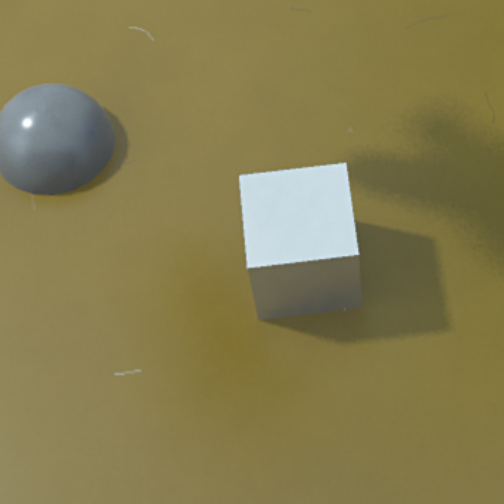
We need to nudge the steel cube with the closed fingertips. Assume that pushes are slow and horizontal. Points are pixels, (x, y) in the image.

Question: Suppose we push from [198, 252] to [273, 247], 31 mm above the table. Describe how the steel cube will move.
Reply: It slides, and turns counterclockwise by about 20° (seen from above).
